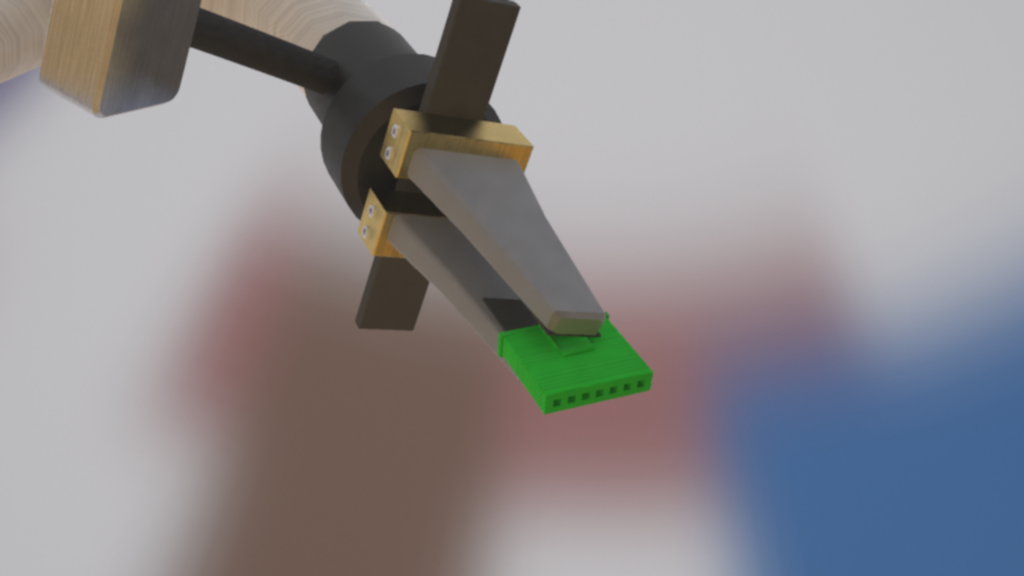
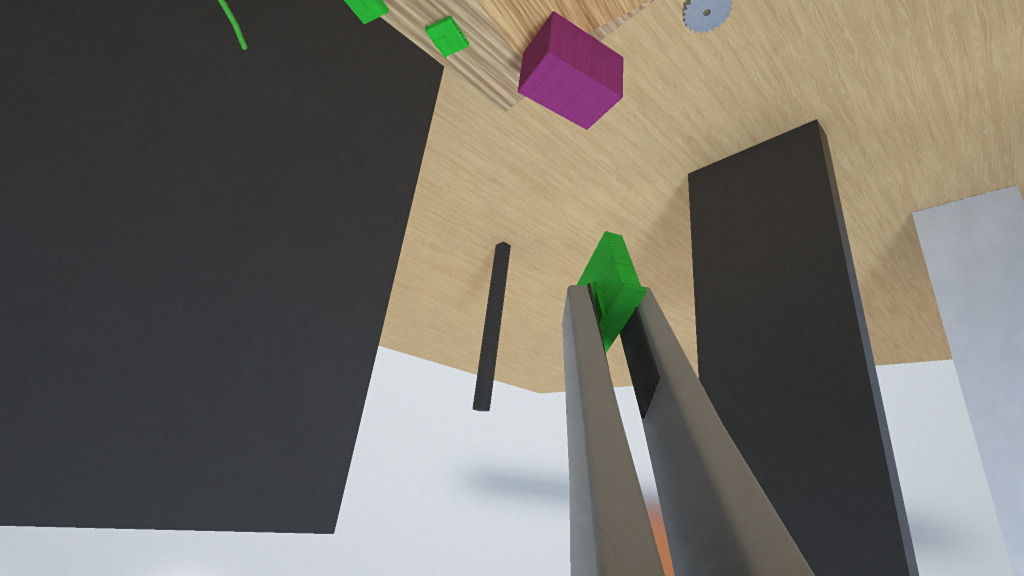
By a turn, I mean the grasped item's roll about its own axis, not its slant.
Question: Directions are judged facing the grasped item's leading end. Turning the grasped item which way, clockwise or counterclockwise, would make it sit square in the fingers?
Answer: Clockwise
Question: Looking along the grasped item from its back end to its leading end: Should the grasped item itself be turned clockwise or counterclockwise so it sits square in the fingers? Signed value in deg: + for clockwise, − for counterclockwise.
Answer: -15
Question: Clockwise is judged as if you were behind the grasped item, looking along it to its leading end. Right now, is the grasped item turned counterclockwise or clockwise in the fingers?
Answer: Clockwise
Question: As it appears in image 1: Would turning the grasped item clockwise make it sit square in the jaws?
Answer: Yes
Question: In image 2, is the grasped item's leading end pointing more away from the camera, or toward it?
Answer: Away
